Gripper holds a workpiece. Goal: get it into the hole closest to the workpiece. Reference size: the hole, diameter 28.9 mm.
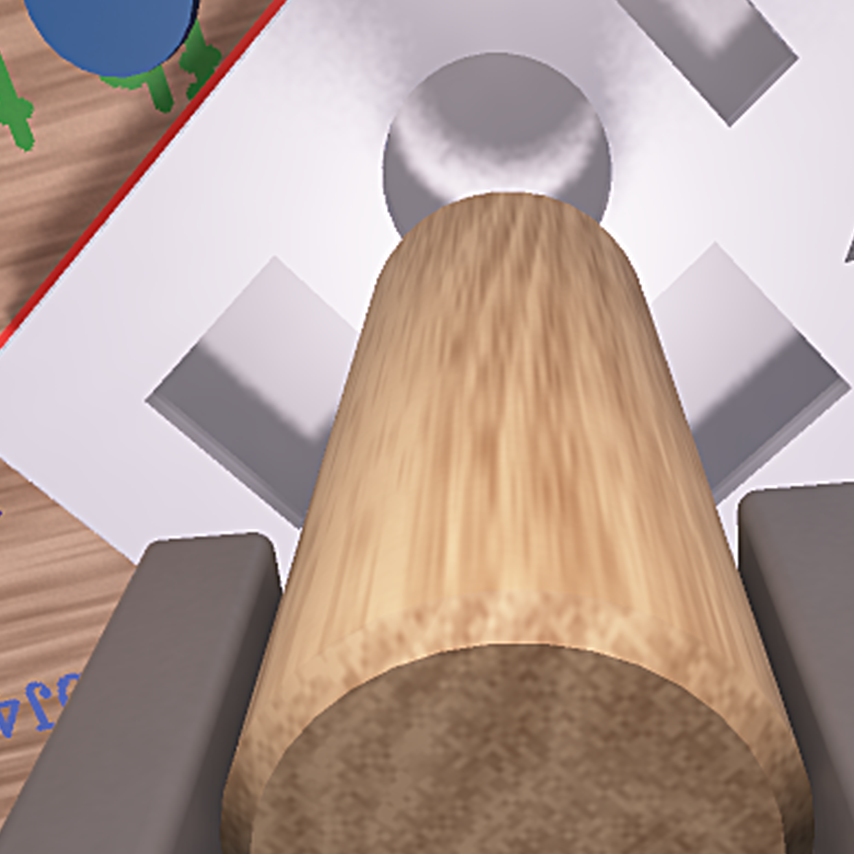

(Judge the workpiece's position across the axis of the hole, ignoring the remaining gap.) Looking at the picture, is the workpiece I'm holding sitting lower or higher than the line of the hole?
lower
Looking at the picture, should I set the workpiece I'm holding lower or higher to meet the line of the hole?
higher
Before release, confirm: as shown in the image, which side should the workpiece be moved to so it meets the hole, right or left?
Left
